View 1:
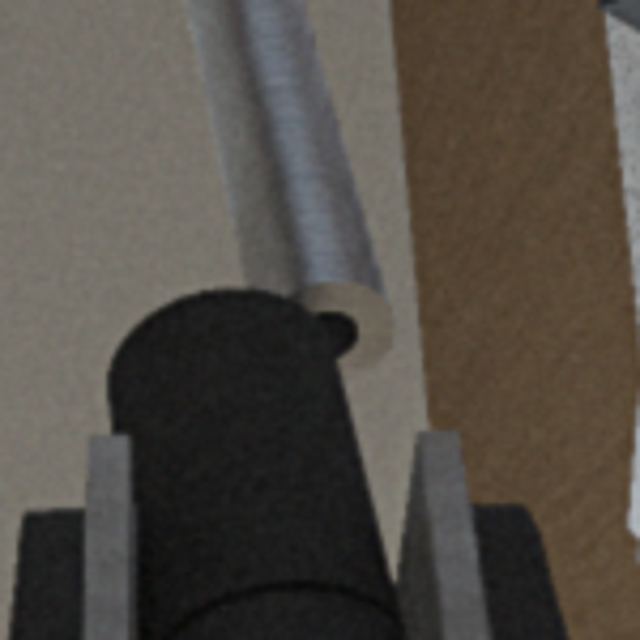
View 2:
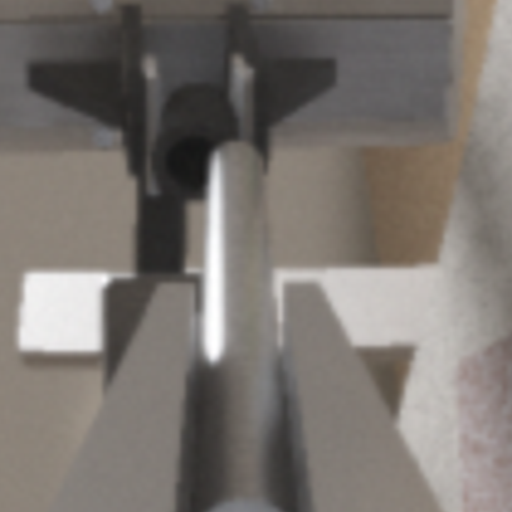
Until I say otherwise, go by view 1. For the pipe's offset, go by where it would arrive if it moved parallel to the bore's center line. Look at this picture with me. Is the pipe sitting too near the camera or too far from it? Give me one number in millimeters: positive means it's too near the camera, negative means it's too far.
-1.6 mm
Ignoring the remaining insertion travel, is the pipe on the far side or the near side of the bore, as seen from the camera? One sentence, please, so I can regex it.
It is on the far side.
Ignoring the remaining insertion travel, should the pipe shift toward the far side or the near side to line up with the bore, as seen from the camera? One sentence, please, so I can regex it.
It should shift toward the near side.
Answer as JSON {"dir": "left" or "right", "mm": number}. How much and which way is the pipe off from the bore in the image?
{"dir": "right", "mm": 6.4}
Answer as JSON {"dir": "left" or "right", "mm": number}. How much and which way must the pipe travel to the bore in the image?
{"dir": "left", "mm": 6.4}
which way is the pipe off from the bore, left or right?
right
